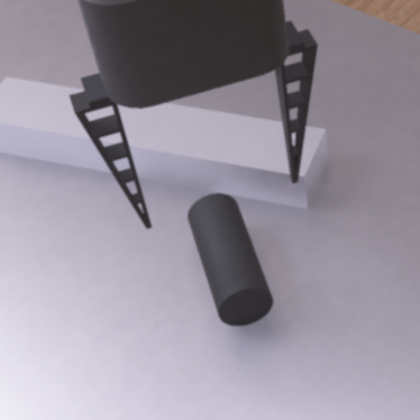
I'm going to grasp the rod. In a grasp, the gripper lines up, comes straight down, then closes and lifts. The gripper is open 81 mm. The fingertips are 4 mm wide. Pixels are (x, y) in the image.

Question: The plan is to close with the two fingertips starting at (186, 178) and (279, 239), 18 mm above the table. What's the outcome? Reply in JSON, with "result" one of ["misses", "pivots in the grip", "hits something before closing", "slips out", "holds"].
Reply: {"result": "slips out"}
